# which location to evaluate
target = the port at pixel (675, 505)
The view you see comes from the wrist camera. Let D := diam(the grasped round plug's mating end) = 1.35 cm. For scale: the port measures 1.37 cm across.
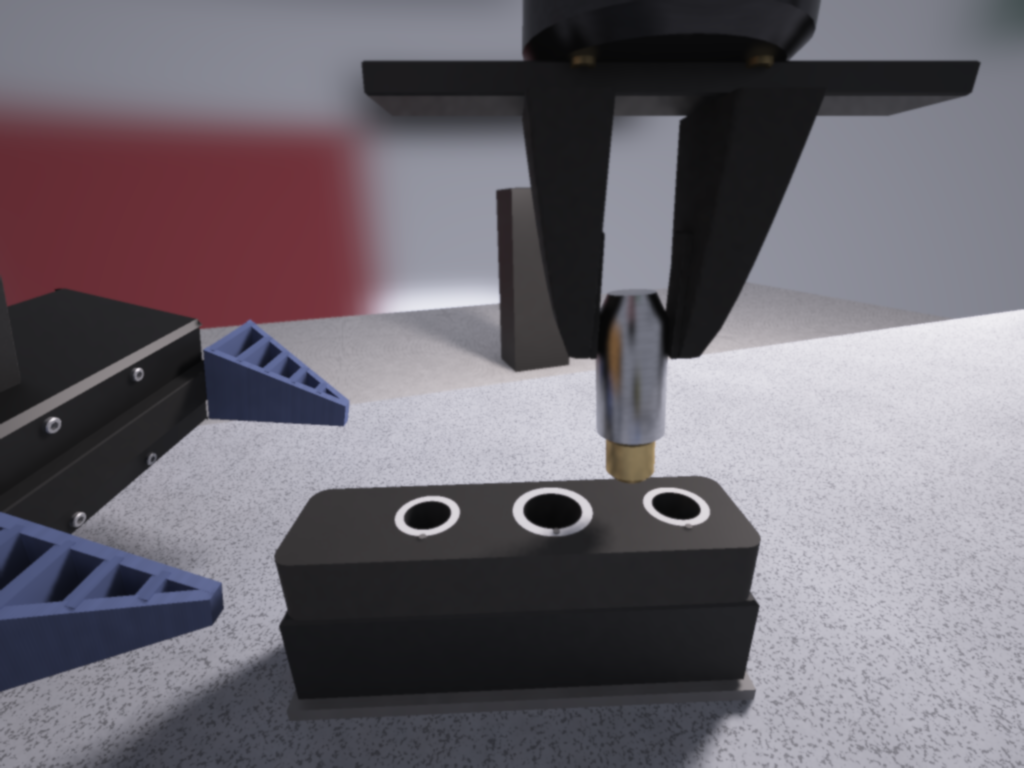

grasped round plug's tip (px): (629, 474)
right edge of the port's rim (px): (701, 509)
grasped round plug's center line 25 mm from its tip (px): (630, 392)
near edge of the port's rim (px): (675, 519)
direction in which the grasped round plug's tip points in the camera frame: [0.07, 0.95, 0.31]
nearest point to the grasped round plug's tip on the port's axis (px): (679, 474)
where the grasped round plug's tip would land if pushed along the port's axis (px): (627, 505)

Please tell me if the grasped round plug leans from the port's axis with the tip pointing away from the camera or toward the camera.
toward

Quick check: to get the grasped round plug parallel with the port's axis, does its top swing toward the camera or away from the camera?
toward

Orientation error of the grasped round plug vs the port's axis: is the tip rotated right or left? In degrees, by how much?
right, 3 deg

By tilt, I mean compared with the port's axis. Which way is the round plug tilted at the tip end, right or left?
Right
